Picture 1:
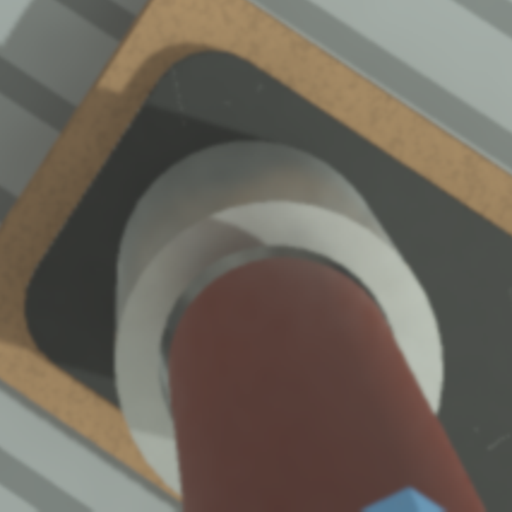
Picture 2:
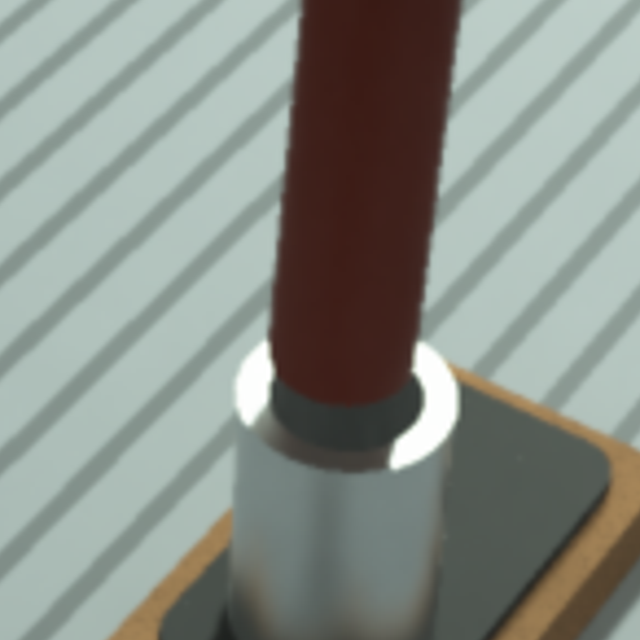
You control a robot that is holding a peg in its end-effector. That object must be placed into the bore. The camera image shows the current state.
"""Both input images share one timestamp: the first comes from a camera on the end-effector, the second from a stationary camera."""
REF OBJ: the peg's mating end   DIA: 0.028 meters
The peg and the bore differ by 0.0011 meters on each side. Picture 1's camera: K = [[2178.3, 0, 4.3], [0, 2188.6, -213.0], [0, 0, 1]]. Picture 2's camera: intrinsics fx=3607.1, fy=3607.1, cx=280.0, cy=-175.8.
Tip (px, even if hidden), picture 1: [281, 368]
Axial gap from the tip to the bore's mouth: 8.3 mm
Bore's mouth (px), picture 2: [347, 394]
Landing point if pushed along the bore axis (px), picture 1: [277, 352]
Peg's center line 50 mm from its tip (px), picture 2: [364, 152]
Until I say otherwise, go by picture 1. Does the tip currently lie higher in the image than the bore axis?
Yes
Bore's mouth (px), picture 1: [278, 365]
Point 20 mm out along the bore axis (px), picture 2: [352, 315]
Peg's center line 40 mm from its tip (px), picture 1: [314, 473]
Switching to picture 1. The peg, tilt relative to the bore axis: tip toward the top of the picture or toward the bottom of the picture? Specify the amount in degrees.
Up, 2 deg
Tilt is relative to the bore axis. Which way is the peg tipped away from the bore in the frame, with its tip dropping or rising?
rising
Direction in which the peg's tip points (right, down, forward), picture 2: [-0.08, 0.83, 0.55]
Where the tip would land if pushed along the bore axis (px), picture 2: [338, 395]
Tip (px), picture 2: [340, 362]
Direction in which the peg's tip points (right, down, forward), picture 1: [0.04, -0.01, 1.00]
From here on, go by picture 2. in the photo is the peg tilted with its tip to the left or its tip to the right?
left
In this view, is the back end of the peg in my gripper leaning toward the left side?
No
